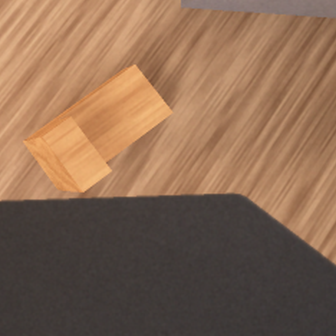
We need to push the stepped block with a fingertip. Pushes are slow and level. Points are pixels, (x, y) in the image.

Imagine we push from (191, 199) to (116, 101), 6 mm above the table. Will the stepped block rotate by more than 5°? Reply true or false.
true
